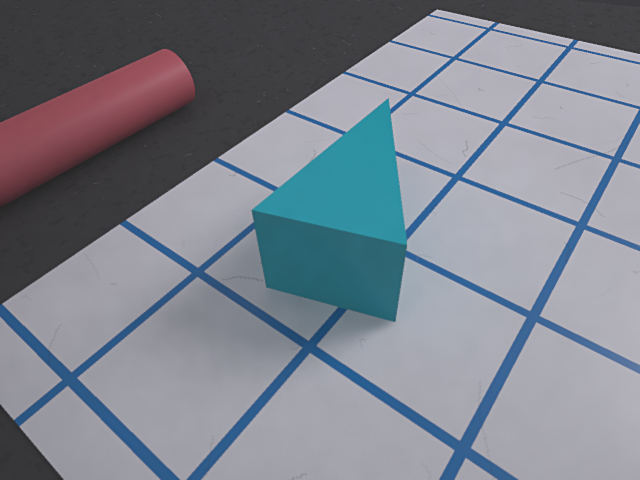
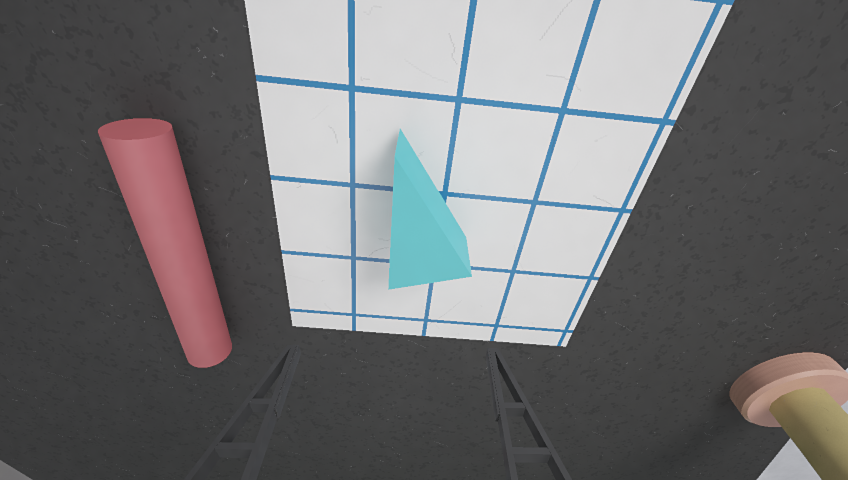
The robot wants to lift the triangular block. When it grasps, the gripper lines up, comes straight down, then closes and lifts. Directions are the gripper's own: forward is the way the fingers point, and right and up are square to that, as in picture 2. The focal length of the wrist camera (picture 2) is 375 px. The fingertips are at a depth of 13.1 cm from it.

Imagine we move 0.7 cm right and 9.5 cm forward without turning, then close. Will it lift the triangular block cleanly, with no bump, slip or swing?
Yes.
